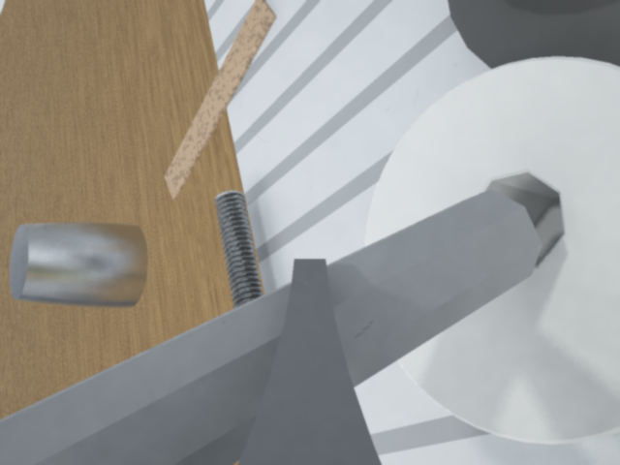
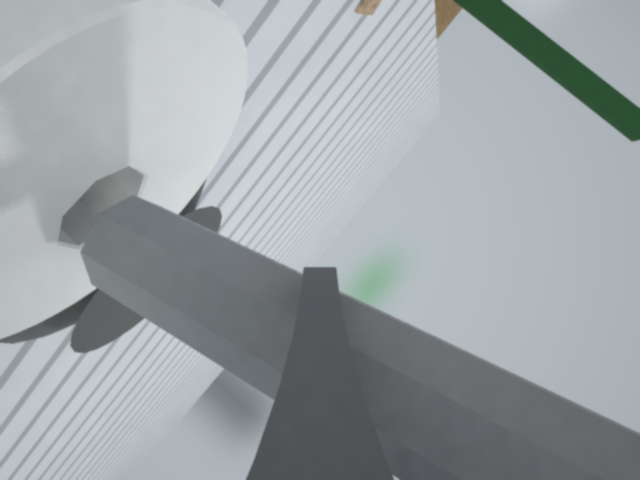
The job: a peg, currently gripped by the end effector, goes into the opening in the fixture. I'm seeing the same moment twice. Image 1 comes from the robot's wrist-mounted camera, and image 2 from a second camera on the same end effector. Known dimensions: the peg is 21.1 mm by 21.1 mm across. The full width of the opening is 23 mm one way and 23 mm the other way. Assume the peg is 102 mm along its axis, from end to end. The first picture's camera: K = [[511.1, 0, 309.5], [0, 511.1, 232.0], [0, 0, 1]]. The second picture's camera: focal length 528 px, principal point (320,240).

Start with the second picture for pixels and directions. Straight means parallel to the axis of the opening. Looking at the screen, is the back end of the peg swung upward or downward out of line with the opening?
upward

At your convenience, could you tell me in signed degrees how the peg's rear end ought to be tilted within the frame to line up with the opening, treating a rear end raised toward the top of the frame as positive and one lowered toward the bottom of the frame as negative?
-10°

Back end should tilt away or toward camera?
away

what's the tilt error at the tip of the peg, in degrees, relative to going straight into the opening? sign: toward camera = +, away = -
-26°

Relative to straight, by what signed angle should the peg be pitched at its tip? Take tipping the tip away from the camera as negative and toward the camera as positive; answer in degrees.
+26°

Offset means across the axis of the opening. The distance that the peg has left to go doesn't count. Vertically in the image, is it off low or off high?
Low

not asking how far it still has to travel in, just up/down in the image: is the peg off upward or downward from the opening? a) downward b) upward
a

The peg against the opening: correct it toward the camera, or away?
away

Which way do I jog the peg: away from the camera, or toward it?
away

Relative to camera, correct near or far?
Far
